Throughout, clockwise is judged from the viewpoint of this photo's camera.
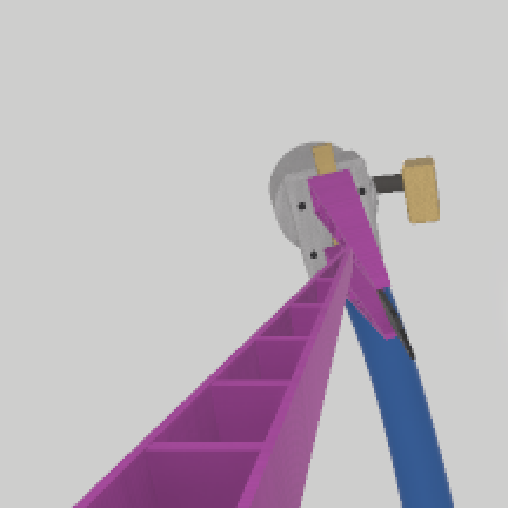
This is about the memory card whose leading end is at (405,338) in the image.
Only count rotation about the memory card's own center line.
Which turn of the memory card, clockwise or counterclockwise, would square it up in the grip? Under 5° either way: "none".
clockwise
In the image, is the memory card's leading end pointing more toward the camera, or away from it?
toward
